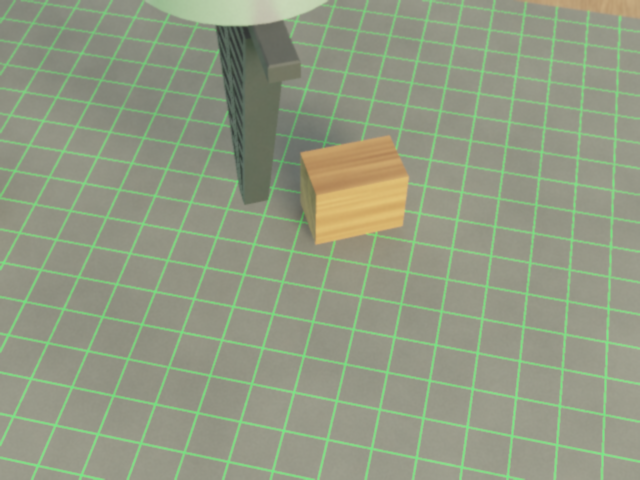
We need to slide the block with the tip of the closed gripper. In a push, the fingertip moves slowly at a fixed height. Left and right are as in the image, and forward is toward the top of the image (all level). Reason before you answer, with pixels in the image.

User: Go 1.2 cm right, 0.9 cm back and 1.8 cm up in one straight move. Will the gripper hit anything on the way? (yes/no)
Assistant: Path of the gripper's tip: (253, 193) to (285, 177)
Height above the table: 2.3 cm to 4.2 cm
Nothing is in the way.
Answer: no
